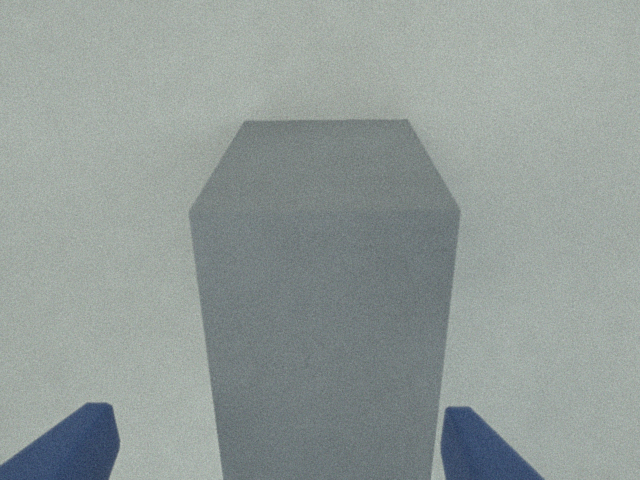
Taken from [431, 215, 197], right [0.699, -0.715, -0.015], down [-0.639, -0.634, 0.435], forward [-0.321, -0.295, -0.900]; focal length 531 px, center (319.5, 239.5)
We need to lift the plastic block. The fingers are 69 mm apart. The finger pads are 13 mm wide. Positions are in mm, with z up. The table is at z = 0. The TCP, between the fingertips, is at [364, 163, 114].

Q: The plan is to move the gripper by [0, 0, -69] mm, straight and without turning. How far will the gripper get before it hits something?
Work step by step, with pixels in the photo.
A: Path of the gripper's tip: [278, 425] to [296, 267]
Height above the table: 114 mm to 44 mm
After 26 mm, a finger hits the plastic block at [422, 366].
Answer: About 26 mm

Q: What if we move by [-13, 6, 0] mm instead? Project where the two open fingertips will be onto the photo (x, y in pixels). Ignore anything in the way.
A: [60, 440] and [379, 444]

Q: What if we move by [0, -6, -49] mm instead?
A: [192, 310] and [423, 312]

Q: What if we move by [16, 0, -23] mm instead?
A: [188, 318] and [476, 320]

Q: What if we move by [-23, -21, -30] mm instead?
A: [168, 429] and [407, 432]

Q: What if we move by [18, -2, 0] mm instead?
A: [172, 382] and [515, 385]
